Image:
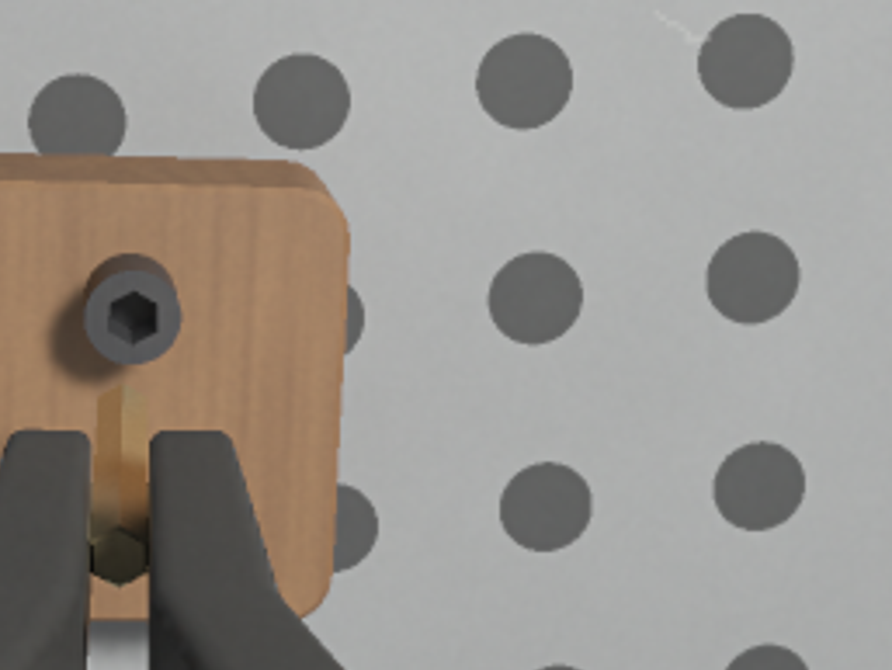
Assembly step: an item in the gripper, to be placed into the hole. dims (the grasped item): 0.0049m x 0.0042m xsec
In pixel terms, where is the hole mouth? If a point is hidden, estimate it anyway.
x=133, y=318
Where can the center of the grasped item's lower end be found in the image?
x=122, y=409
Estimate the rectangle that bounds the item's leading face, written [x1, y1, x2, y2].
[98, 383, 147, 434]
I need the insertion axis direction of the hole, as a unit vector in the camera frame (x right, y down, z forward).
[-0.05, -0.19, 0.98]
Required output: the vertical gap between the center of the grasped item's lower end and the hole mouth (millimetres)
11
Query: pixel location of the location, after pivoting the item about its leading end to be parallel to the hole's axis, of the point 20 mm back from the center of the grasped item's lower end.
x=134, y=486
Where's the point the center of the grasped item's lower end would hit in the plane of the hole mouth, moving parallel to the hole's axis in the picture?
x=117, y=373
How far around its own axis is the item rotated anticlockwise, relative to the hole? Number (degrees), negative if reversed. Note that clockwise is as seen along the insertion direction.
2
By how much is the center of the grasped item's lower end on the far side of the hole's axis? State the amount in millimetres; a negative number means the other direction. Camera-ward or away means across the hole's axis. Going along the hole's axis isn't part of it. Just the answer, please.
5
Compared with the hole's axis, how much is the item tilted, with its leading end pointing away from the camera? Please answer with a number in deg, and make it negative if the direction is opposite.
-1
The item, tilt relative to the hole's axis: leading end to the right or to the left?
Right
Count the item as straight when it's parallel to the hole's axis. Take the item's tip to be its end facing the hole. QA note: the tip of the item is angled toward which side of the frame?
Right
